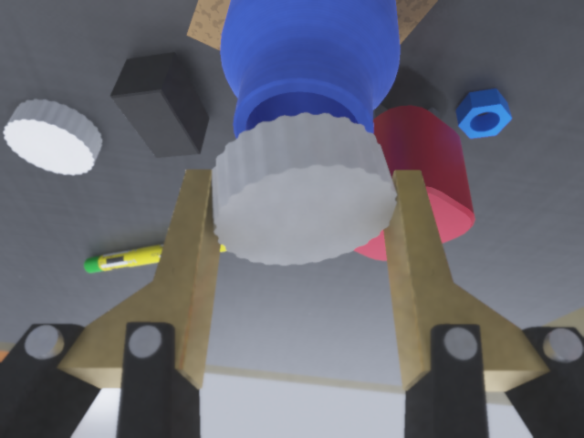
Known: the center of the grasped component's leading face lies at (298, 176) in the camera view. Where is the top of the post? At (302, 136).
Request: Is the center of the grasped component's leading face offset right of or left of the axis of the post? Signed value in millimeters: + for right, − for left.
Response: -0.2
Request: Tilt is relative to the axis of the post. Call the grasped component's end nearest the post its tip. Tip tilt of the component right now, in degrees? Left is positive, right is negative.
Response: +12°
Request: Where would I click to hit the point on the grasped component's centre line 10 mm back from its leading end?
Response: (305, 216)
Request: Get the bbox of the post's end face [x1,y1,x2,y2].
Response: [235, 83, 370, 177]
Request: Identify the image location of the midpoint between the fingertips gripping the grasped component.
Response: (303, 193)
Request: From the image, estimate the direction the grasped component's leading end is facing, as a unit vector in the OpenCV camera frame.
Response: [-0.15, -0.83, 0.54]
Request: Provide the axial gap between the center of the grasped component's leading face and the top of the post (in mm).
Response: 11.2 mm
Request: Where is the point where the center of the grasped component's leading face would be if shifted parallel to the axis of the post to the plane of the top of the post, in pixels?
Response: (302, 136)
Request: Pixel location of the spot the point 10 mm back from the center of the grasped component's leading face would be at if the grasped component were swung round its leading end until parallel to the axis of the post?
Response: (294, 216)
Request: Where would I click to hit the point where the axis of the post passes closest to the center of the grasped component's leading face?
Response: (299, 176)
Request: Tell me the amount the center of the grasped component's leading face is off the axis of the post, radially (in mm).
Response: 0.2 mm
